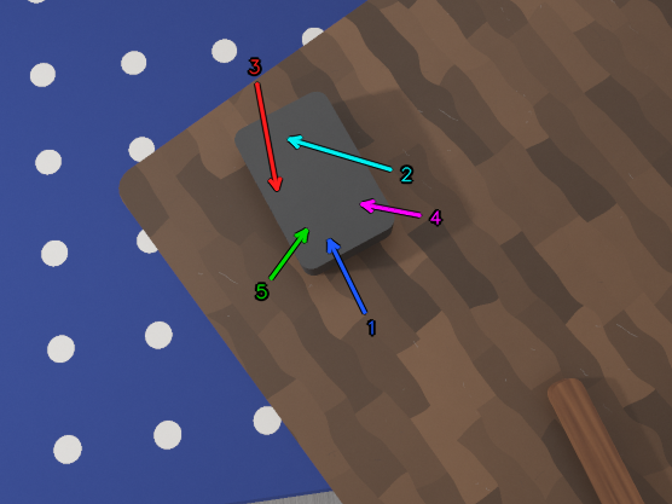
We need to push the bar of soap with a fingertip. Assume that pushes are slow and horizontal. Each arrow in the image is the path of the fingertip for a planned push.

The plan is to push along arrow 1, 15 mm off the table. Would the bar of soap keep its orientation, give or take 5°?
Yes.
